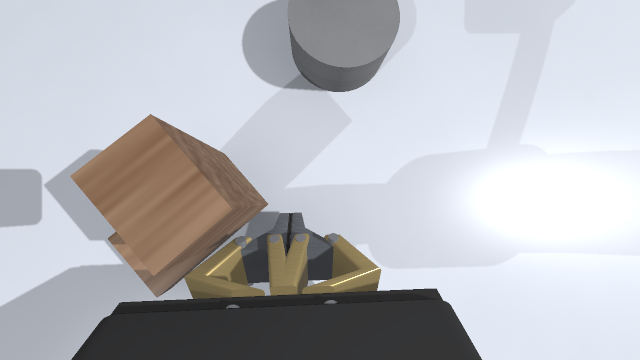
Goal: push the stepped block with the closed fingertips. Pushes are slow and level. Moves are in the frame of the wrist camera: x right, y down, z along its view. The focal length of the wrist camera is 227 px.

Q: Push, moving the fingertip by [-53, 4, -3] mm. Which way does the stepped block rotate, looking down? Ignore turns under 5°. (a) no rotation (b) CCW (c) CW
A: c

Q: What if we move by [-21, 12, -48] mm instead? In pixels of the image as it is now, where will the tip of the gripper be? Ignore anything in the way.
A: [217, 291]

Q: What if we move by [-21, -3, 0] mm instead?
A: [255, 222]

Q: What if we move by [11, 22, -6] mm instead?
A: [311, 271]

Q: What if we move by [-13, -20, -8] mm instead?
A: [265, 194]
